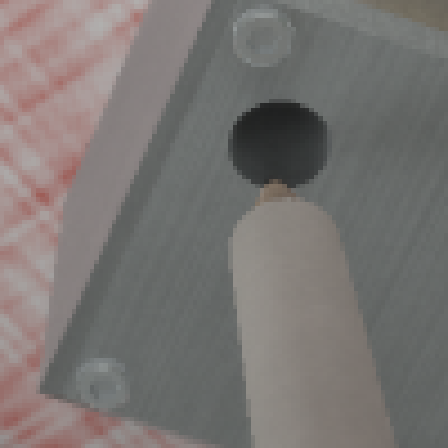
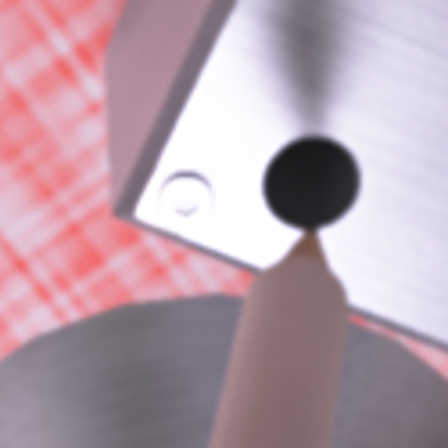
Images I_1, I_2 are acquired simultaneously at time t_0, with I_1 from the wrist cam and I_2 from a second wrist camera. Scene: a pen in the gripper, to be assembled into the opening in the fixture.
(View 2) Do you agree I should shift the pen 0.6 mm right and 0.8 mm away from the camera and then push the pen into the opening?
Not yet. That move goes the wrong way. Tilt the pen's tail end 8° right and 5° away from the camera, pivoting on its leading end. Shift the pen 0.6 mm right and 0.8 mm toward the camera. Then slide it straight in.
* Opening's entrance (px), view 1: (279, 145)
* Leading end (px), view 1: (272, 180)
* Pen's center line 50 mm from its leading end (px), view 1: (315, 402)
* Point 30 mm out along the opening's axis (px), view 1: (289, 304)
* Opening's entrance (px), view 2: (310, 183)
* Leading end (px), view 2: (312, 228)
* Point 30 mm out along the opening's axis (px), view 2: (337, 326)
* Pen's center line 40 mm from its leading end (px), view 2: (276, 413)
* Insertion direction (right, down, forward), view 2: [0.00, -0.63, 0.78]
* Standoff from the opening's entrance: 8.0 mm
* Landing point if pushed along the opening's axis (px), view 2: (305, 192)
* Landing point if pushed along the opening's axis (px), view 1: (270, 141)
